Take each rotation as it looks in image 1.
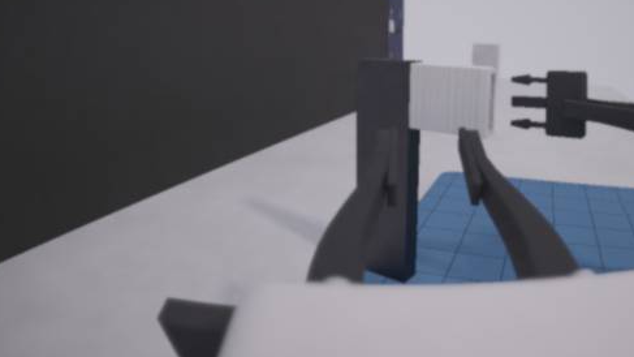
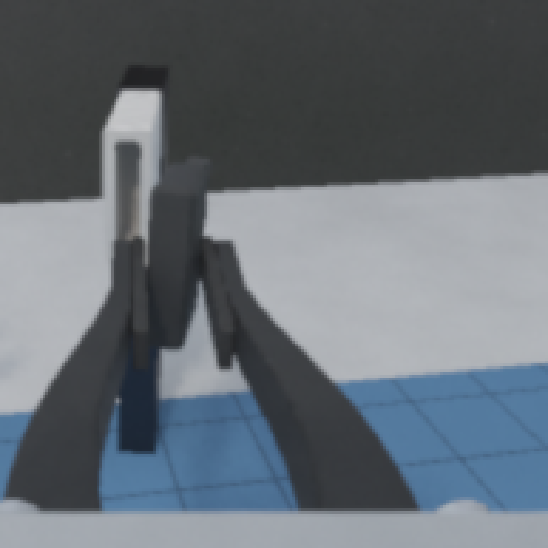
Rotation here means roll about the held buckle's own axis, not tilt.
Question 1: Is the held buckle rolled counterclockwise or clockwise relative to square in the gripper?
clockwise

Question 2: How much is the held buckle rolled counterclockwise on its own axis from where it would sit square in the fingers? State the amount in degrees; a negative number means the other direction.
-3
